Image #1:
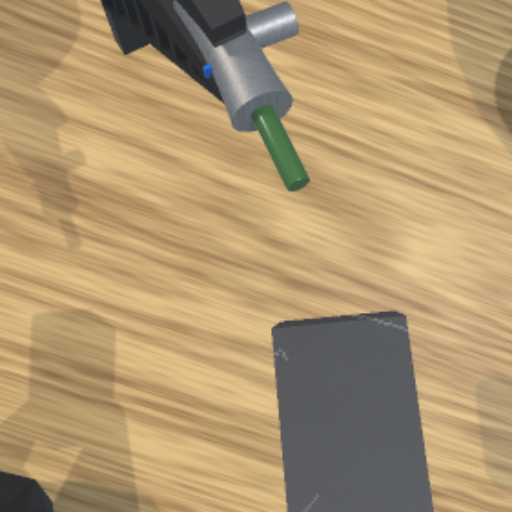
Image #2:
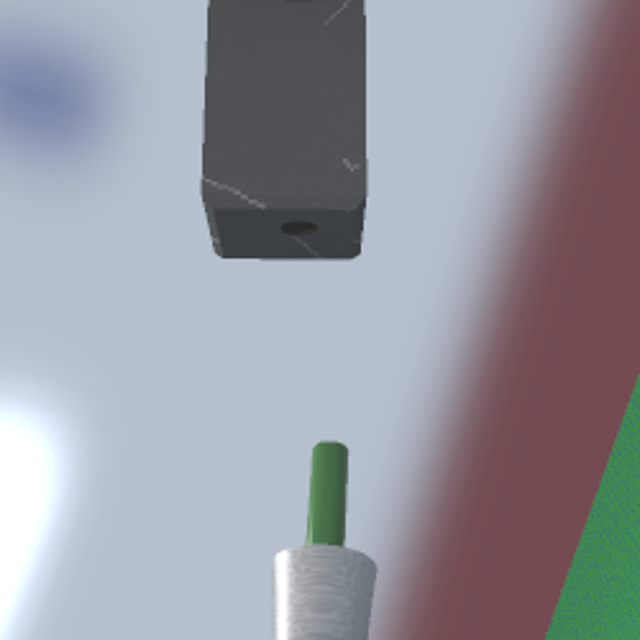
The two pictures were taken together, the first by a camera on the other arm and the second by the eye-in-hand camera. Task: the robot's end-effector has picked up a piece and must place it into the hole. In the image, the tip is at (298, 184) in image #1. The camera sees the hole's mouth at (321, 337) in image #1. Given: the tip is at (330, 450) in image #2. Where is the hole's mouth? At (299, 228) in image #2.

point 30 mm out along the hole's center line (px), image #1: (302, 157)
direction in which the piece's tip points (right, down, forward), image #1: [0.44, 0.88, -0.20]
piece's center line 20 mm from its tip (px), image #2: (321, 619)
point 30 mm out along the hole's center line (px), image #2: (297, 476)
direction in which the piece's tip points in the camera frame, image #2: [0.05, -0.81, 0.59]
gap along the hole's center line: 27.1 mm
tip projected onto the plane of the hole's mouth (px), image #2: (330, 225)
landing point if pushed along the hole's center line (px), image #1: (315, 344)
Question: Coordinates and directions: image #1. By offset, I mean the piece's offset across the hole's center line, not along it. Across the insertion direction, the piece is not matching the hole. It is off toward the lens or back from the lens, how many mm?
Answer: Back from the lens, 3.7 mm.
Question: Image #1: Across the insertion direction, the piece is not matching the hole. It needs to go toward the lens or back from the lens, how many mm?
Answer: Toward the lens, 3.7 mm.
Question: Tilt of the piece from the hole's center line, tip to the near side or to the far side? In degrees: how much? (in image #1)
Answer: far side, 4°
